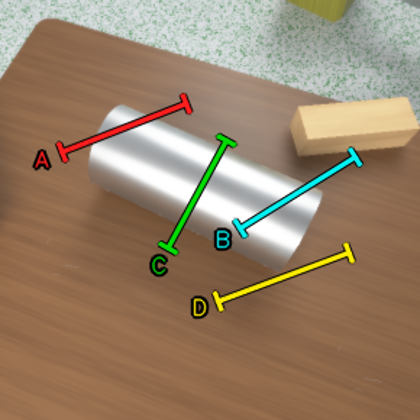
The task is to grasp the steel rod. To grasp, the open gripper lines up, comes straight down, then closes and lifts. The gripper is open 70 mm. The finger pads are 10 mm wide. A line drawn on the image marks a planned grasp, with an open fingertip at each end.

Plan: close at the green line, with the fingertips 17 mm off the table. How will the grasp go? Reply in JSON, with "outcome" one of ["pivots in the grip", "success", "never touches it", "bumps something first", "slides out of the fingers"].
{"outcome": "success"}
